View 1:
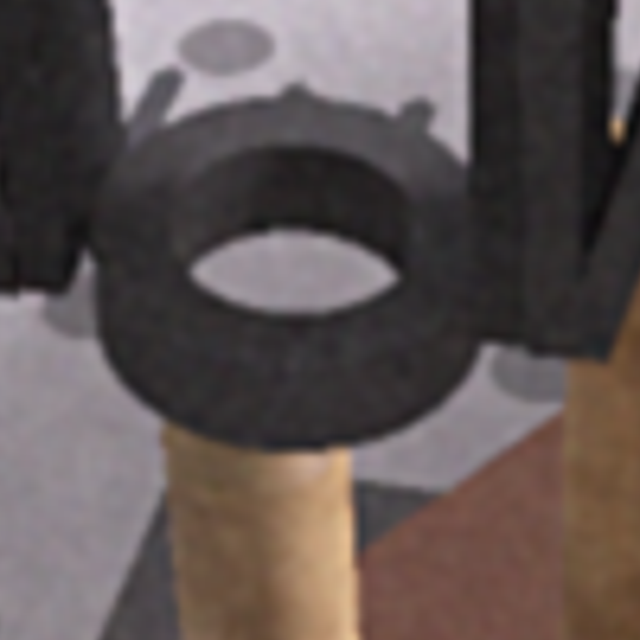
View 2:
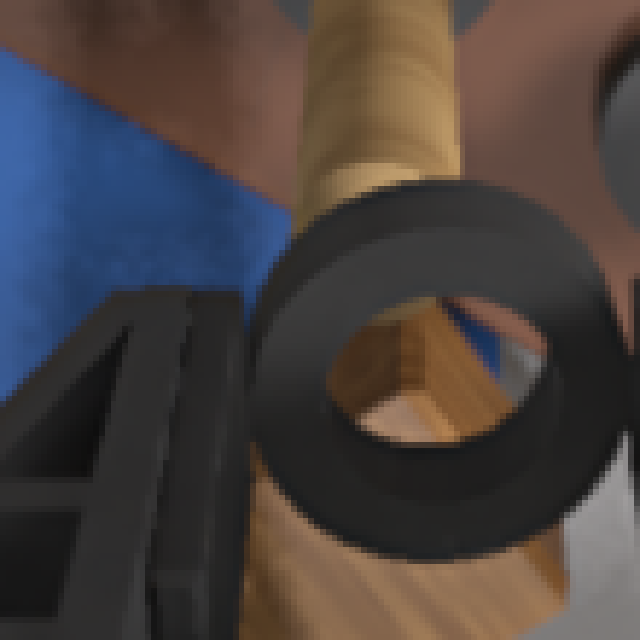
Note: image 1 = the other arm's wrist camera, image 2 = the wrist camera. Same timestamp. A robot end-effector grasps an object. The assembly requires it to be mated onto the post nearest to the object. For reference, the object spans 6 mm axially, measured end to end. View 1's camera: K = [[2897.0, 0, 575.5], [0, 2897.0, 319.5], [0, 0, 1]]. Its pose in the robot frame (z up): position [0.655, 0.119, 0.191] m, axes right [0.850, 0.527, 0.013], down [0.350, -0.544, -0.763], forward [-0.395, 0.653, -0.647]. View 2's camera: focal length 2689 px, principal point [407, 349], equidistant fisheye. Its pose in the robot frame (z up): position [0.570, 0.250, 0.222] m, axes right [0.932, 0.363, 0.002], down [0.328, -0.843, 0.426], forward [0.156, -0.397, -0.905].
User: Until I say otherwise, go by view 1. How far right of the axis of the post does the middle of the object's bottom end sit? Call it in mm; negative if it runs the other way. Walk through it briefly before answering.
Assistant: Leading end at [292, 315], post at [251, 405]
Gap along the axis ≈ 7.3 mm
Pushed straight on, it lands at [300, 432]
Its miss has a component of 46.6 px right
Scale that way ≈ 21.03 px/mm
Offset = 46.6 / 21.03 = 2.2 mm
So: 2.2

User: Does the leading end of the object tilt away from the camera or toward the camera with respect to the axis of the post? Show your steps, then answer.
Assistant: If it were straight, the object would be seen about 50° from end-on
It's seen about 46° from end-on
Its tail end leans 50 - 46 = 4° toward the camera, so its leading end points away from the camera
So: away

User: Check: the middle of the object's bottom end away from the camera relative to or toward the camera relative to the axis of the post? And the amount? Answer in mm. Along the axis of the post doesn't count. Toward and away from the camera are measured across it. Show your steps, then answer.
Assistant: View 1: leading end at [292, 315], post at [251, 405]
View 2: leading end at [432, 344], post at [375, 257]
Let g be the gap along the axis, d the offset away from view 1's camera, and s the offset to the right in view 1
s ≈ 2.2 mm
In view 1 it looks 3.9 mm out along the axis: 0.75 g + 0.67 d - 0.01 s = 3.9
In view 2 it looks 4.1 mm out along the axis: 0.4 g - 0.87 d - 0.3 s = 4.1
Solving: g = 7.2 mm, d = -2.2 mm
So: toward, 2.2 mm

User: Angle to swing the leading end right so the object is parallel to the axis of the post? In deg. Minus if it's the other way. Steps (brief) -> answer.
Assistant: Leading end at [292, 315]
10 mm back along its center line: [295, 151]
If it were straight, that would be at [281, 141]
The difference has a component of 13.7 px right
At about 23.02 px/mm, that's 13.7 / 23.02 = 0.6 mm
Its tail end leans asin(0.6 / 10) = 3° that way, so its leading end points left
So: 3
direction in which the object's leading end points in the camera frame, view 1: [-0.08, 0.71, 0.70]
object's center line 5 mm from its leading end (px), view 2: [441, 394]
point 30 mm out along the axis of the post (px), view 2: [369, 550]
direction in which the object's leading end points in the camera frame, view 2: [-0.08, -0.47, 0.88]
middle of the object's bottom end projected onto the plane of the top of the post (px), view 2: [430, 283]

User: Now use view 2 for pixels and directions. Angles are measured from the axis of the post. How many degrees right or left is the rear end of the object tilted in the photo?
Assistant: 5° right.

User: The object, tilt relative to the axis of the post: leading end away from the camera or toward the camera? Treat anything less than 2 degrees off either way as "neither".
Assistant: toward
